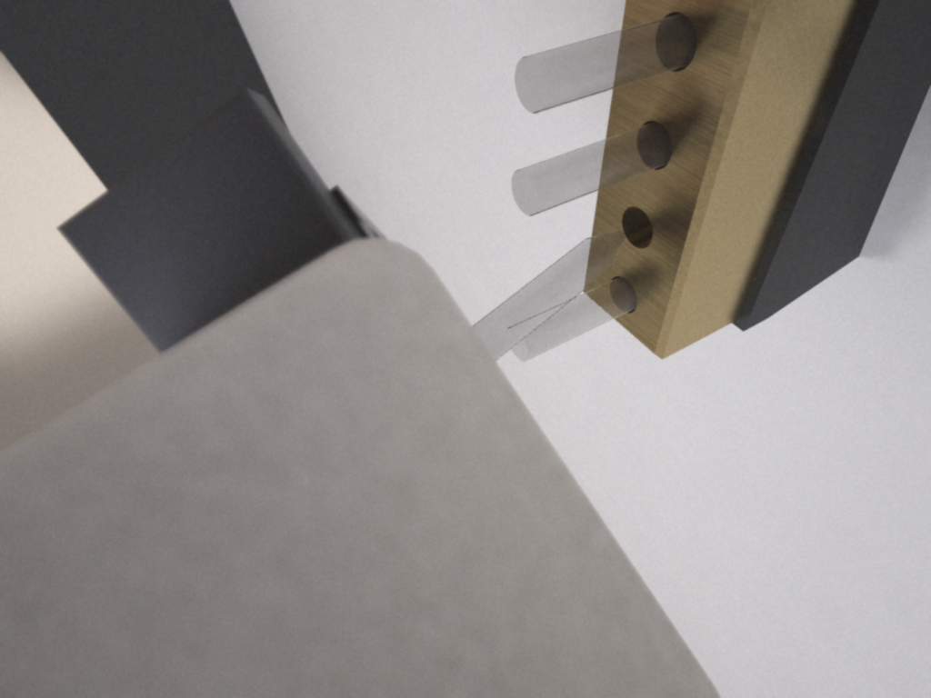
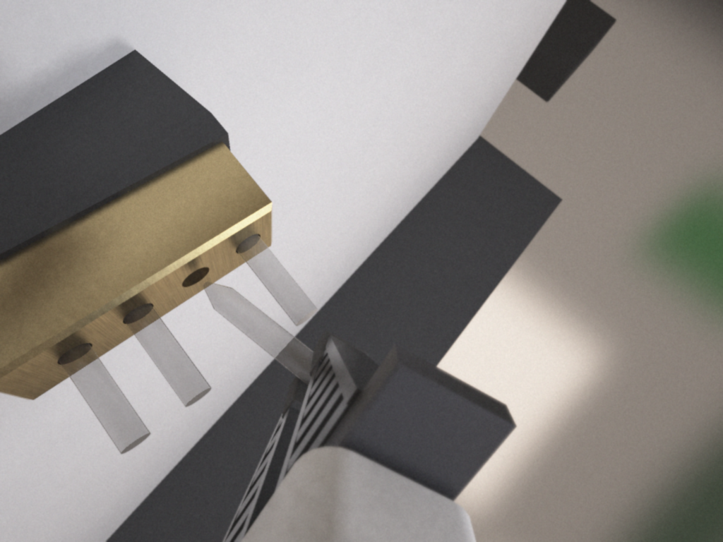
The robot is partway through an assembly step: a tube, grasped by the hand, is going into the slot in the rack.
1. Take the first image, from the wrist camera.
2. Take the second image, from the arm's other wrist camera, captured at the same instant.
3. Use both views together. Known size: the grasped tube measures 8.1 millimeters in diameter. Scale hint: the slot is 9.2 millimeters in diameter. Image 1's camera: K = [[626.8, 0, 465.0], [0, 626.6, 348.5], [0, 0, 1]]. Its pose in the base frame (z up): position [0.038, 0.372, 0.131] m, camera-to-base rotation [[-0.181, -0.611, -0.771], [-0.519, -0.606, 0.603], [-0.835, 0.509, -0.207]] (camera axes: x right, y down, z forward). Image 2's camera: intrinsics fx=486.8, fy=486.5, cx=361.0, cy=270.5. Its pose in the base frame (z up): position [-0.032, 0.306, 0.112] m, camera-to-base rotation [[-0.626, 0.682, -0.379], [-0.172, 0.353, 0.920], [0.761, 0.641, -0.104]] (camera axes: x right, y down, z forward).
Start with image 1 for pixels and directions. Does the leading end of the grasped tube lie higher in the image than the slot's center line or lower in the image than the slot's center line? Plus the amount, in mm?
0 mm
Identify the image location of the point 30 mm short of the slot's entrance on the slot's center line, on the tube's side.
[518, 277]
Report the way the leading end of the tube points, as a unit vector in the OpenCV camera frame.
[0.76, -0.60, 0.26]
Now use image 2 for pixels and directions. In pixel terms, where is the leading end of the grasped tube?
[205, 284]
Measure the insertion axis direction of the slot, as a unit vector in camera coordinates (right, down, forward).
[-0.63, -0.76, 0.17]
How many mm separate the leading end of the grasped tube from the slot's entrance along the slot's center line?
3 mm
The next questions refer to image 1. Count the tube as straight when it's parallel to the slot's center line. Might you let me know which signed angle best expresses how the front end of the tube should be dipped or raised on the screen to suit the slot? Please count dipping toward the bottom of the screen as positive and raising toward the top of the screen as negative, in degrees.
+13°
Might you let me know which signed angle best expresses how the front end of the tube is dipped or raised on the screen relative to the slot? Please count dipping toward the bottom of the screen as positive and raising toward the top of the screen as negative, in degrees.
-13°
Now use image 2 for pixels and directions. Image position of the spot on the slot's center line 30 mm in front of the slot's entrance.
[256, 356]
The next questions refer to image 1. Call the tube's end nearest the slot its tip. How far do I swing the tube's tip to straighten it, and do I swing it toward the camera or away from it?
4°, away from the camera
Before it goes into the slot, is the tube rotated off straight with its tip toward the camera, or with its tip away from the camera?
It's rotated with its tip toward the camera.
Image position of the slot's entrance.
[636, 227]
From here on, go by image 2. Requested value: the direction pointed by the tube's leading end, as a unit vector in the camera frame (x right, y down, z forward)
[-0.79, -0.58, 0.21]
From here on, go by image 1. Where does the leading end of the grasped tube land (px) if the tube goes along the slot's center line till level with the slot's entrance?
[633, 230]
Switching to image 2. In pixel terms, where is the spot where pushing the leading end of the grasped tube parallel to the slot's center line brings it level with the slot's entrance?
[199, 276]
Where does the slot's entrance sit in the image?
[195, 277]
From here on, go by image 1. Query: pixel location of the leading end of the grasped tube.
[621, 235]
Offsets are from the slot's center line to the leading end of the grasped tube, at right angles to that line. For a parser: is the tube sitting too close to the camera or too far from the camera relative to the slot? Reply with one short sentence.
It is too far from the camera.
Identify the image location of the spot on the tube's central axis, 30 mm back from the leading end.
[516, 318]
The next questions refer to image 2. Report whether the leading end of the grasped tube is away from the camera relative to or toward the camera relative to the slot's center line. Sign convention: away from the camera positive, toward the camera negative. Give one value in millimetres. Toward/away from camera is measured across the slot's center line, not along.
+1
